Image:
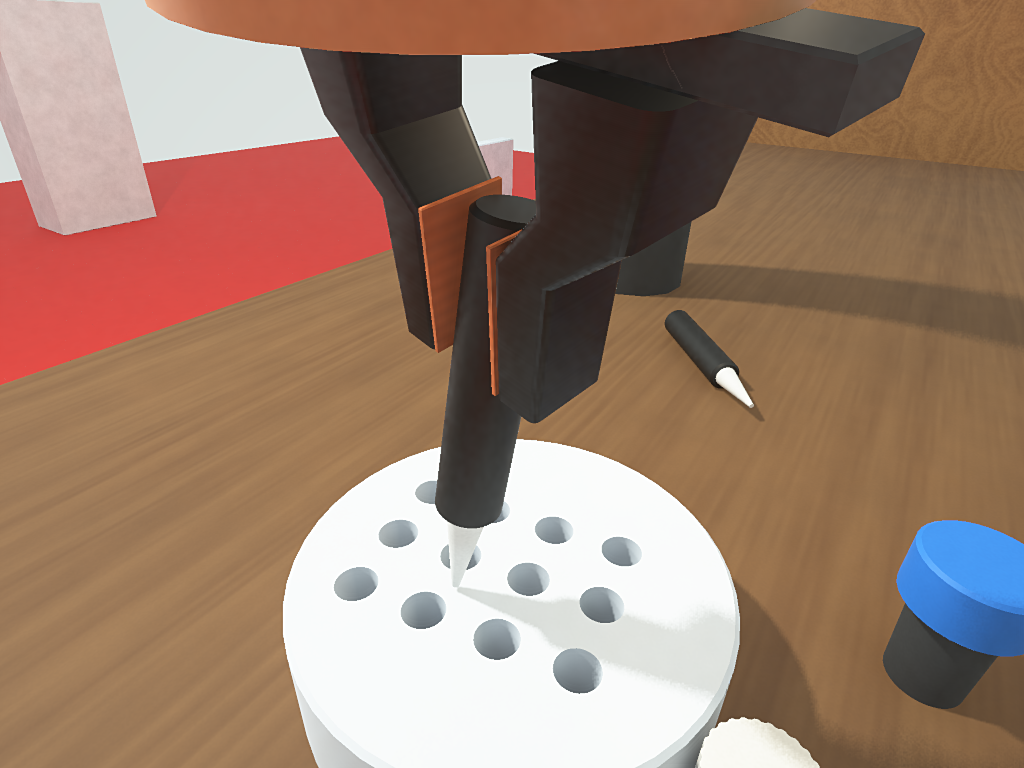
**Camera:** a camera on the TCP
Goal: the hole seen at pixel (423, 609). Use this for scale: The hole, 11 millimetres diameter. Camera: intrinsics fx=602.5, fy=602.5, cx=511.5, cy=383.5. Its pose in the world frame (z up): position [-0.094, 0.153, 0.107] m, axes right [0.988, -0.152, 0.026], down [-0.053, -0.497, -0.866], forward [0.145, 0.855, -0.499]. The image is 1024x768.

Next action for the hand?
Swing the gripped dispenser's upper end 7° to the left and 5° away from the viewer, pivoting on its tip. Shift the gripped dispenser 8.1 mm to the left and 5.6 mm toward the viewer. Then slide it straight in.
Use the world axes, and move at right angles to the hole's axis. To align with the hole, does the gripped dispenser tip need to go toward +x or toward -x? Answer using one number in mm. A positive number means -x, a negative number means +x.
+8.2
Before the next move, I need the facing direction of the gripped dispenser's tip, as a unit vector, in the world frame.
[-0.12, 0.09, -0.99]
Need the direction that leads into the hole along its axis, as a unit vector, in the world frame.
[0.00, 0.00, -1.00]
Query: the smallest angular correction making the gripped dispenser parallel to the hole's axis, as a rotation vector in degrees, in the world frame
[-5, -7, 0]
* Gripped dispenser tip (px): [455, 584]
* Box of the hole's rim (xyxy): [400, 591, 446, 629]
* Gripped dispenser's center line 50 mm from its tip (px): [480, 429]
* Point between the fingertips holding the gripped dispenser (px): [498, 352]
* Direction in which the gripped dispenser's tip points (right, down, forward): [-0.15, 0.82, 0.56]
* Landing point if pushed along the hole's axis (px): [455, 588]
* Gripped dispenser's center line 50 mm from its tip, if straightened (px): [450, 416]
